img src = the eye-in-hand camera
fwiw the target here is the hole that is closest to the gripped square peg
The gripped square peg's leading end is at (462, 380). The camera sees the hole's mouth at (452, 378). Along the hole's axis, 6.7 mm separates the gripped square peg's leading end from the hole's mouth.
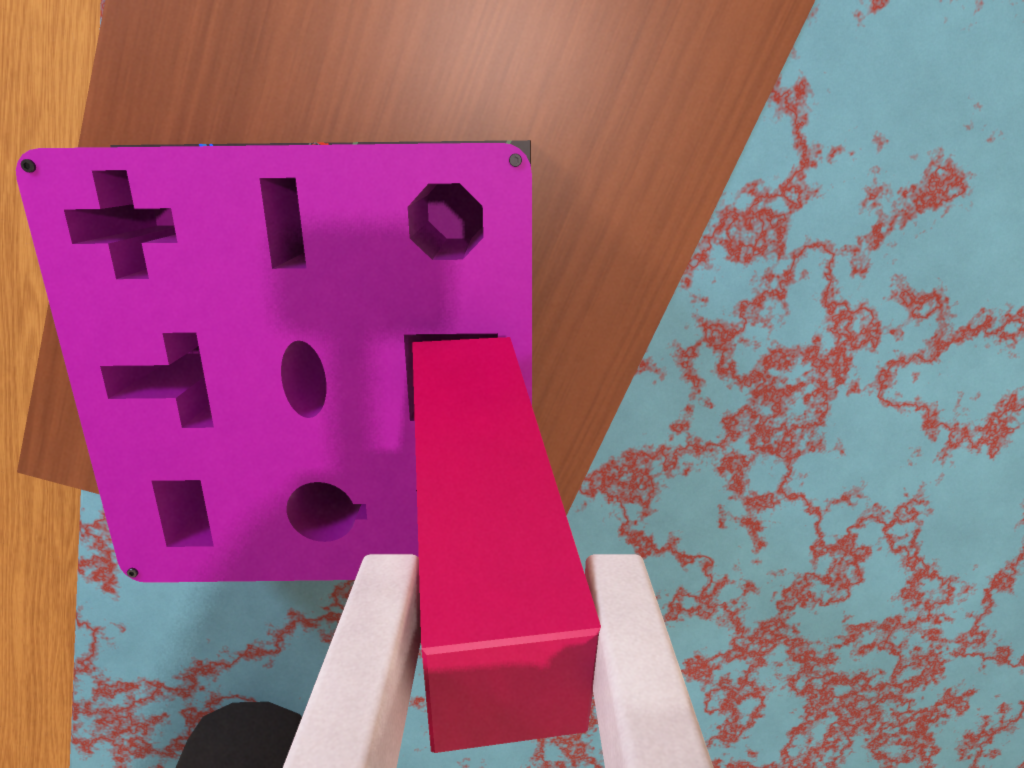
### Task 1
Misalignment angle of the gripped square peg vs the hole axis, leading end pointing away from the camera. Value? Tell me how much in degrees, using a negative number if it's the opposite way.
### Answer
-9.1

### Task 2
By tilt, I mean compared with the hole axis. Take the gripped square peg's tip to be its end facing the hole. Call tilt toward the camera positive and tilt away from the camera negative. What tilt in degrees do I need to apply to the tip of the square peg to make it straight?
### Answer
-9.1°

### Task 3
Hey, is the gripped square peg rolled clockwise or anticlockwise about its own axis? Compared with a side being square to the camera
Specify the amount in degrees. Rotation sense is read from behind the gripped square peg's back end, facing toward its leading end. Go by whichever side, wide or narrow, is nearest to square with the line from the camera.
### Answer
clockwise, 6.2°

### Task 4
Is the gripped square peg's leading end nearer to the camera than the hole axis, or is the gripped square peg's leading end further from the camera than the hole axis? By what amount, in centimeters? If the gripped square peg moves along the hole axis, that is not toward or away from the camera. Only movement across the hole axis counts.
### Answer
nearer, 0.3 cm

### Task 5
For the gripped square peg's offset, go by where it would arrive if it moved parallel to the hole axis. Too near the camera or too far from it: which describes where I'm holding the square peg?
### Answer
Too near the camera.

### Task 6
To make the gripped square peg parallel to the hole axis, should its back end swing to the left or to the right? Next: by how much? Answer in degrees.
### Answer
left, 10.3°

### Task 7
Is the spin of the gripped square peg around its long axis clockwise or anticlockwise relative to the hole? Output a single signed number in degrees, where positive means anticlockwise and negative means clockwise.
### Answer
-0.6

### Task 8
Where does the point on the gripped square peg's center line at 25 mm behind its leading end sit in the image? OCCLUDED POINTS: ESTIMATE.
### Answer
(468, 418)

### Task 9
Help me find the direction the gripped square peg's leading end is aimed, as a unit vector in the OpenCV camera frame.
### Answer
[-0.14, -0.51, 0.85]

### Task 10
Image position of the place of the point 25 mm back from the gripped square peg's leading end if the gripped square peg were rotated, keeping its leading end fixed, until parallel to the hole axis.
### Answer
(457, 405)

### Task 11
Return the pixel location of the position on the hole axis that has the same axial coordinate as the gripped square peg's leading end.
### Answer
(451, 384)

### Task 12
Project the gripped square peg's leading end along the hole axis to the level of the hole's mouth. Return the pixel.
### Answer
(464, 374)

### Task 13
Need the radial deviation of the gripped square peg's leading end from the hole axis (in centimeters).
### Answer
0.5 cm
